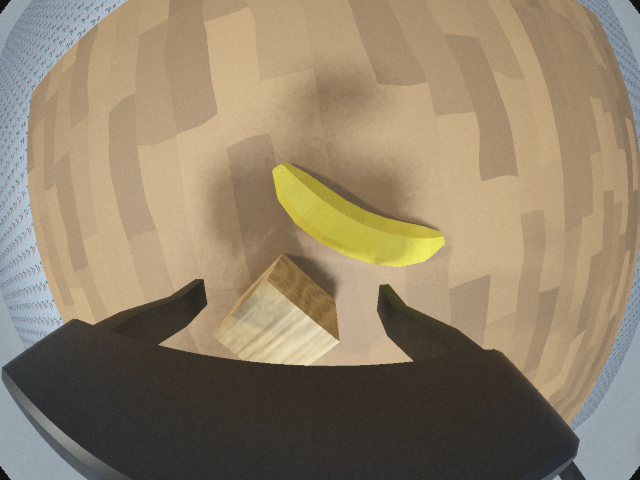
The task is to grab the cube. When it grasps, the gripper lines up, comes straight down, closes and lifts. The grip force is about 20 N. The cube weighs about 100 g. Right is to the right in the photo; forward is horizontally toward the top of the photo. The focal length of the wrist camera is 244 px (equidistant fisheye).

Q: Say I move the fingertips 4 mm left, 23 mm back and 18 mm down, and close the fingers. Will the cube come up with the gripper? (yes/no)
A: yes
